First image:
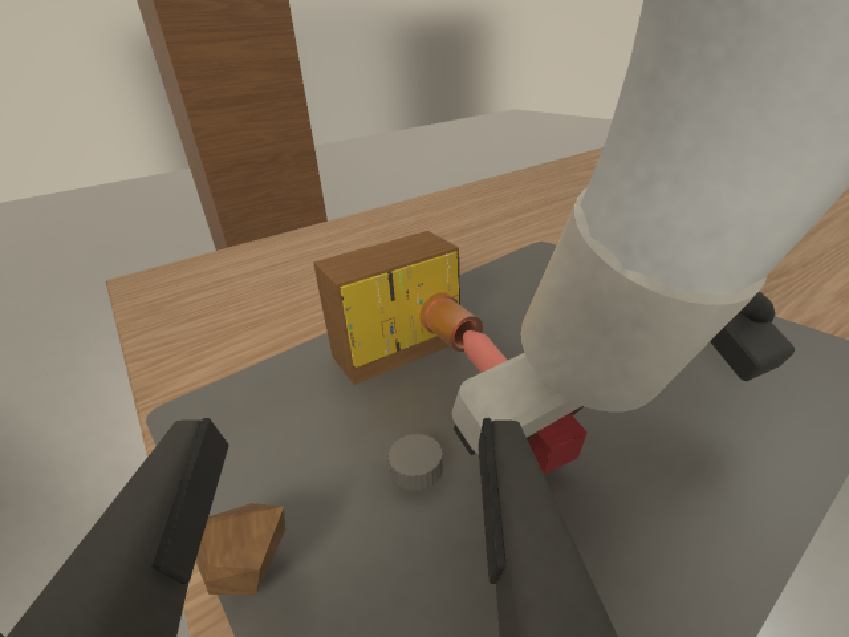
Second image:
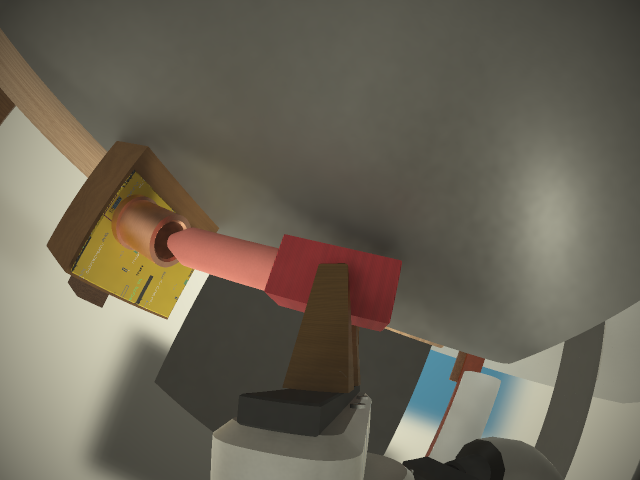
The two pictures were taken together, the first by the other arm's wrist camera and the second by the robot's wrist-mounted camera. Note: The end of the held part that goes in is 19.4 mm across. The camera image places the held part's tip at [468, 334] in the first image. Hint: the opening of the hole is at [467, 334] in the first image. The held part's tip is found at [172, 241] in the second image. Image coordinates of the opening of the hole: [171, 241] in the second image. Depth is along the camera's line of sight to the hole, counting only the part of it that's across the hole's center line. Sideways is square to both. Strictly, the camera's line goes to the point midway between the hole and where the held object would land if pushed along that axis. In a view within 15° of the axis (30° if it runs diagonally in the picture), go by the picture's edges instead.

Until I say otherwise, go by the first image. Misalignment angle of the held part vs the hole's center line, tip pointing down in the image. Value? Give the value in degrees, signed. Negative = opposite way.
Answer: -11

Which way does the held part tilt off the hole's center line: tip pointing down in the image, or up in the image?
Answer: Up

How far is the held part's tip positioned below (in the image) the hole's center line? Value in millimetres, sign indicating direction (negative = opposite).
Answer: 0

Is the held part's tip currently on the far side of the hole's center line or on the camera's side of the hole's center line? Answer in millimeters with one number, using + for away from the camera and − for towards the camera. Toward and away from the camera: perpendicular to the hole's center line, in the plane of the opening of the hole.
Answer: 0

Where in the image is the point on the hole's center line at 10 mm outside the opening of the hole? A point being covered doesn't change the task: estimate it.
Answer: [475, 340]

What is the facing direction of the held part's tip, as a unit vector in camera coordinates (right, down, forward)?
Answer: [-0.43, -0.58, 0.69]

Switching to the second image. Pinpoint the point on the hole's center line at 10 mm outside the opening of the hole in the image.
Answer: [183, 247]

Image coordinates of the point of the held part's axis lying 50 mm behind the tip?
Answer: [258, 266]

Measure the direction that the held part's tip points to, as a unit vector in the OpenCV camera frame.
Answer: [-0.96, -0.22, 0.17]

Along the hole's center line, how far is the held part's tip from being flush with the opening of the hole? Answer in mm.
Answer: 1 mm

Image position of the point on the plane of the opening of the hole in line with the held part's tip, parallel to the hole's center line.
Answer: [171, 241]

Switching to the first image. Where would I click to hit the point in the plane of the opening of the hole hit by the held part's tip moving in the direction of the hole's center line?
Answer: [467, 334]

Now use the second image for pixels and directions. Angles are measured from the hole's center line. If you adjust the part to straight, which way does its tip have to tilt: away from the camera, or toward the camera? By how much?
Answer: Away from the camera, 7 degrees

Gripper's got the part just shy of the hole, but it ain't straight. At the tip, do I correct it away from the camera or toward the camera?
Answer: Away
